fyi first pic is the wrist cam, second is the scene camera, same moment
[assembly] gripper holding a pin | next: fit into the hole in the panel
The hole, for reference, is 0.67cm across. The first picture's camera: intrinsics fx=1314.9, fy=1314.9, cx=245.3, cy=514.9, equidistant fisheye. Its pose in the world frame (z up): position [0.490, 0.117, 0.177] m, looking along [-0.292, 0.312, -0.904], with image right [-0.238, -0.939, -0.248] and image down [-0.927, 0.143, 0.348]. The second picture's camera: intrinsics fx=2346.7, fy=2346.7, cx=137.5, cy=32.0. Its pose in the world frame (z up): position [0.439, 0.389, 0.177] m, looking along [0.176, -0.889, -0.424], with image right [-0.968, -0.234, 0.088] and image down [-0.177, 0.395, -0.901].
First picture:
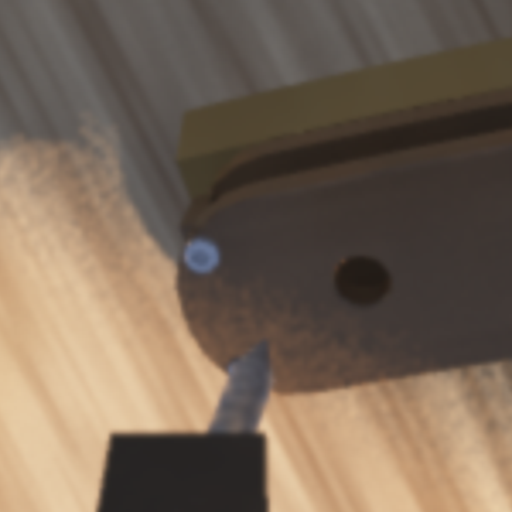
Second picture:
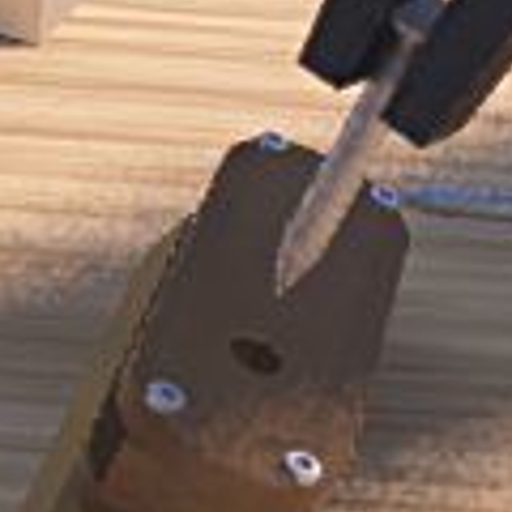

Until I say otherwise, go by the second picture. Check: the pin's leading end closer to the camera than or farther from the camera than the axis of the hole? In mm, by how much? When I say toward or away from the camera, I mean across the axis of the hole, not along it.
9.6 mm closer
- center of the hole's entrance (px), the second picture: [257, 354]
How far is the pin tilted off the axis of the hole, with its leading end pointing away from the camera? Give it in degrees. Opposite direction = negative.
2.0
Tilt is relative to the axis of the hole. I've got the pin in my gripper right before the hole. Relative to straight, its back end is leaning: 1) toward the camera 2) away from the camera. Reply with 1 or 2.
1
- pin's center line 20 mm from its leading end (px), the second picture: [348, 161]
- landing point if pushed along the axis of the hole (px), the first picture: [282, 280]
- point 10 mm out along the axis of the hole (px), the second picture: [291, 292]
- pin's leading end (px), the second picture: [275, 294]
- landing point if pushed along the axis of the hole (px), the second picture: [224, 386]
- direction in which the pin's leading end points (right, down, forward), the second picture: [-0.37, 0.79, 0.49]
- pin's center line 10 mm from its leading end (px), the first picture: [246, 390]
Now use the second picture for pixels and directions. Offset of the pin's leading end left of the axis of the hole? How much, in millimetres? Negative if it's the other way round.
1.5
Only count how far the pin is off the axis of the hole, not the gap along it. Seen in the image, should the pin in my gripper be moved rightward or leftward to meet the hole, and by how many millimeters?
Rightward, 1.5 mm
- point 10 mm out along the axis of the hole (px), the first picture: [354, 324]
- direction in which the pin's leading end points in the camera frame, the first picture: [0.19, -0.62, 0.76]
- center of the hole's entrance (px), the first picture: [361, 282]
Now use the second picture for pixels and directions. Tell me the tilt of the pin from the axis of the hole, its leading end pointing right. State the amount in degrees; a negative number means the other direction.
0.2
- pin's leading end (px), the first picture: [264, 342]
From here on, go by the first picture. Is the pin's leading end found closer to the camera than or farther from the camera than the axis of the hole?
farther
